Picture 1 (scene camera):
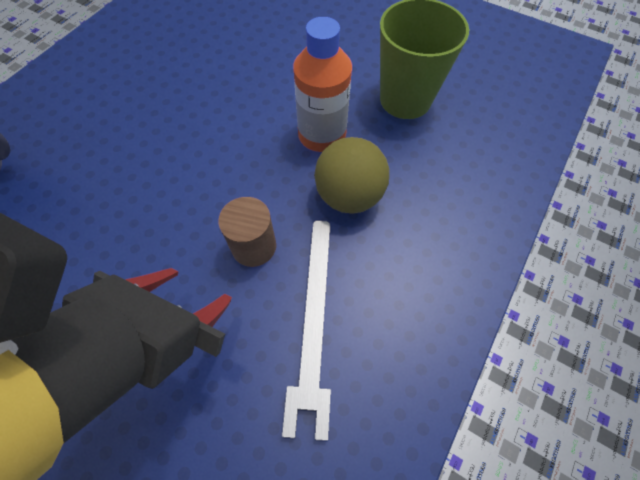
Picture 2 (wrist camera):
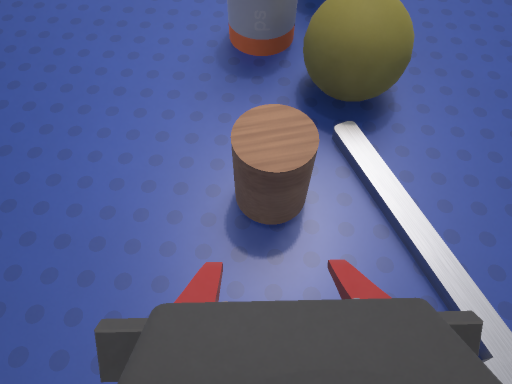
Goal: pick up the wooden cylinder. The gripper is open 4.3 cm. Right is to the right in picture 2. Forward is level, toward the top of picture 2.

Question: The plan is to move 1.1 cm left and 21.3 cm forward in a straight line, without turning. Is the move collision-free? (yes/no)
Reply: no
